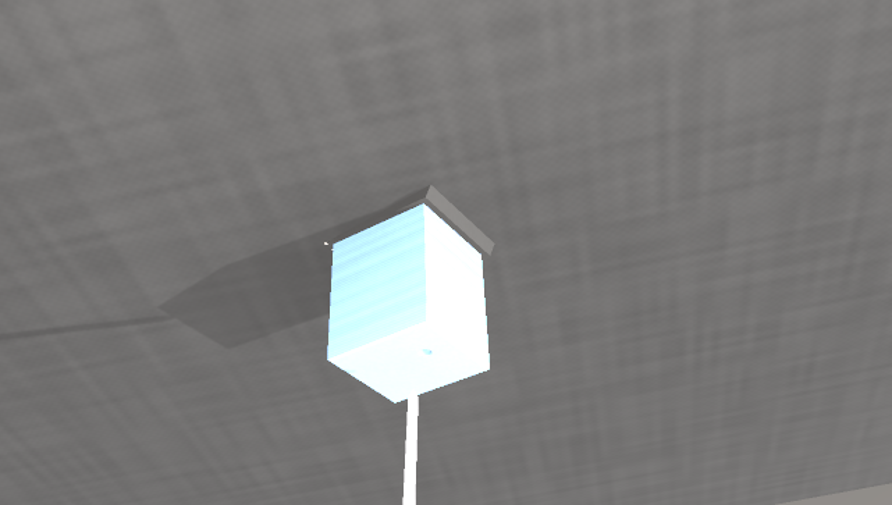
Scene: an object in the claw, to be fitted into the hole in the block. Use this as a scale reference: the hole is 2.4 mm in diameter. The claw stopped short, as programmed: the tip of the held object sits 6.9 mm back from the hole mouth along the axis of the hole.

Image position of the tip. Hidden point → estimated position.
(413, 389)
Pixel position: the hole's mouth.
(425, 353)
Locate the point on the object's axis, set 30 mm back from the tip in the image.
(409, 493)
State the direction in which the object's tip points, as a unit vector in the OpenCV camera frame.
[0.00, -0.33, 0.94]
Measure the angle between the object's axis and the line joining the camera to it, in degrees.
33°
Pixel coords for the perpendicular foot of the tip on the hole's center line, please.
(425, 385)
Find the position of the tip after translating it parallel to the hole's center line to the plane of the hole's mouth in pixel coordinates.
(413, 357)
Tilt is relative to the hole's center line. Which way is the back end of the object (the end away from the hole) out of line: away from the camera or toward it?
Toward it
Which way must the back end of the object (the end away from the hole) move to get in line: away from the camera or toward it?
Away from the camera
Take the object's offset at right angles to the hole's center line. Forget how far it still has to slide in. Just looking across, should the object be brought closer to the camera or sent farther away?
closer
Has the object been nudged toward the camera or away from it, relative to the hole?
Away from it
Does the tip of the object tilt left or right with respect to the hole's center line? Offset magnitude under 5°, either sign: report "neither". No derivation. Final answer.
neither
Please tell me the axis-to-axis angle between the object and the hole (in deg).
29°
